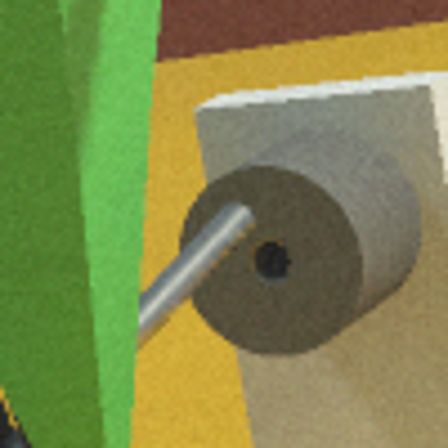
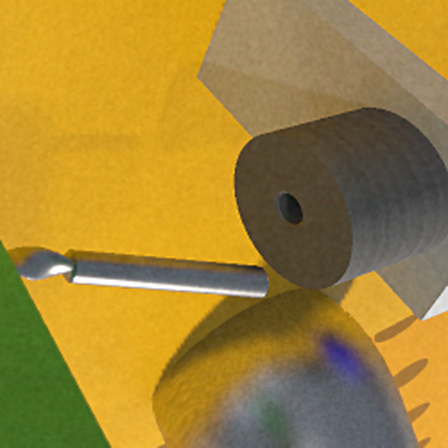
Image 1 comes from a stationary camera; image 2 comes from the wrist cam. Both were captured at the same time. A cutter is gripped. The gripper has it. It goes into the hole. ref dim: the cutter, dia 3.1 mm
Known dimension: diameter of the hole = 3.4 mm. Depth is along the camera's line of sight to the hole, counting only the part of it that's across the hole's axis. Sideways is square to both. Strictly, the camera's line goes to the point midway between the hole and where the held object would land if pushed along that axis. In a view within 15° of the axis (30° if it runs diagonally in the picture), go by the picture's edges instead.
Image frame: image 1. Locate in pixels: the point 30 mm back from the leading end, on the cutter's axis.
[65, 401]
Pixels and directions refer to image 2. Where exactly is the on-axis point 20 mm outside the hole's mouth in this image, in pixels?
[140, 255]
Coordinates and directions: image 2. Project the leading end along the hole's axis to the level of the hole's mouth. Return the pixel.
[320, 261]
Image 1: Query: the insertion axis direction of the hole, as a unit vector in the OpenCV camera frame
[0.27, -0.21, 0.94]
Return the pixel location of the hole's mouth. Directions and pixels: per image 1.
[270, 261]
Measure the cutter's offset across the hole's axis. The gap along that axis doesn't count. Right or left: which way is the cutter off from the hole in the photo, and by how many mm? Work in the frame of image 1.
Right, 0.6 mm
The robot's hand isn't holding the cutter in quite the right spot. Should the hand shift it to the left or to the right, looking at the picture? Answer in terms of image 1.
It should shift it to the left.
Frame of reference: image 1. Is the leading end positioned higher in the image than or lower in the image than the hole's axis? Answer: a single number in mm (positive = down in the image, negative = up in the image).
-6.0
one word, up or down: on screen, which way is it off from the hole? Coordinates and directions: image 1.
up
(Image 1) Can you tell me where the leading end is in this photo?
[239, 217]
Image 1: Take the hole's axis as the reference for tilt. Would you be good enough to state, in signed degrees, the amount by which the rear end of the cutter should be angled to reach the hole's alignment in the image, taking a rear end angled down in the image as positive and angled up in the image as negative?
-17°
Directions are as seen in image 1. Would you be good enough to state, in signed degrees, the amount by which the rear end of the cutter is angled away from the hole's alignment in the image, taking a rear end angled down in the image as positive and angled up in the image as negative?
+17°
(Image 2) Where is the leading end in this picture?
[261, 281]
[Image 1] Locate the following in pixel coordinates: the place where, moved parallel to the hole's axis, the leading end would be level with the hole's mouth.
[275, 195]
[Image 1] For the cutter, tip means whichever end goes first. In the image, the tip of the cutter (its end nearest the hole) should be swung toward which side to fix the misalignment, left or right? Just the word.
left
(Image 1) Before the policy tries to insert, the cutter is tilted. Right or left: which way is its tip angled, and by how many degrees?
Right, 7 degrees
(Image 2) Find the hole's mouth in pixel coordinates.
[288, 209]
